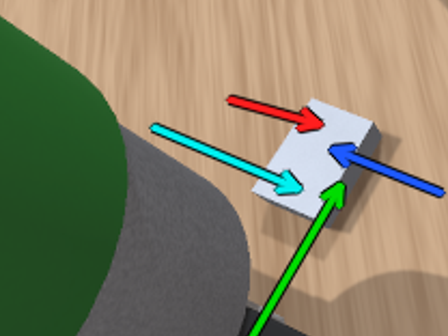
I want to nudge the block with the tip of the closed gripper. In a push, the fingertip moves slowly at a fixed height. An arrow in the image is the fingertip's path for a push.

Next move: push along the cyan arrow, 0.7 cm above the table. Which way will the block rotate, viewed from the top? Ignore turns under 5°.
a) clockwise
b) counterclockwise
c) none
b
